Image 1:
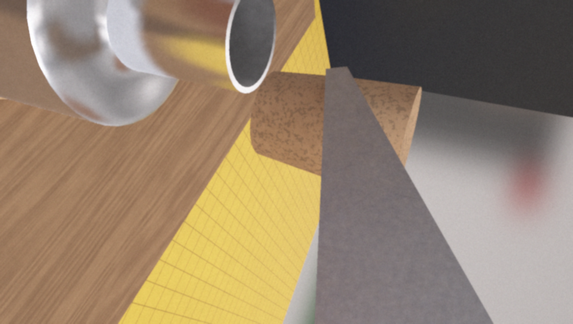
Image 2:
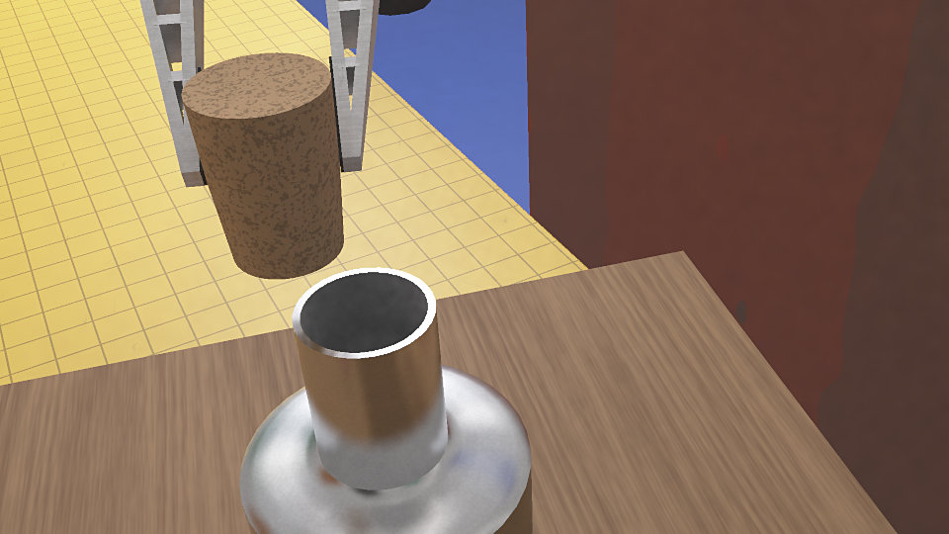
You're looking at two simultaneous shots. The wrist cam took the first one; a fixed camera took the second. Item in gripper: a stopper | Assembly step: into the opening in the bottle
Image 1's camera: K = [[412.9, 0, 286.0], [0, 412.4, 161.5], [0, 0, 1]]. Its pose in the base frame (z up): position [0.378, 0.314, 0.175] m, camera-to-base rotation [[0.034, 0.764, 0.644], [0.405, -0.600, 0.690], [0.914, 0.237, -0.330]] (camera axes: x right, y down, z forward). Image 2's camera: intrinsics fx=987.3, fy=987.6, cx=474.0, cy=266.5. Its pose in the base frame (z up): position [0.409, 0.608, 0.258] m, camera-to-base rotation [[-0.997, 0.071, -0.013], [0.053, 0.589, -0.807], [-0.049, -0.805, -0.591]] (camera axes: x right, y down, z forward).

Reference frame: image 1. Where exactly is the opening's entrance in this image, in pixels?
(253, 39)
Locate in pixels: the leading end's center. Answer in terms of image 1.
(269, 113)
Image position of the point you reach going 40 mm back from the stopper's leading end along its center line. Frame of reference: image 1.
(397, 141)
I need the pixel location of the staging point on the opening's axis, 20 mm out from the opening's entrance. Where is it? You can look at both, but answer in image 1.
(312, 48)
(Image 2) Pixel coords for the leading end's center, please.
(288, 246)
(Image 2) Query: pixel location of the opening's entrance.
(364, 310)
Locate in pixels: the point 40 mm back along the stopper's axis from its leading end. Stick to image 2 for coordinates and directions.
(259, 95)
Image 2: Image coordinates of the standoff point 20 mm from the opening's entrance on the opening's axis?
(353, 241)
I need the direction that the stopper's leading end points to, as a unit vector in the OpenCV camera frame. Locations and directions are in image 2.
[0.05, 0.81, 0.59]
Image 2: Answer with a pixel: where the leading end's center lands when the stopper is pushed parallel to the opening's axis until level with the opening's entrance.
(295, 282)
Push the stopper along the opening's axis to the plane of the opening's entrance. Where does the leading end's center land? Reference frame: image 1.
(239, 106)
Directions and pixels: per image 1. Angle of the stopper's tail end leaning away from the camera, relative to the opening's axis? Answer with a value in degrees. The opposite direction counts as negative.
0.0
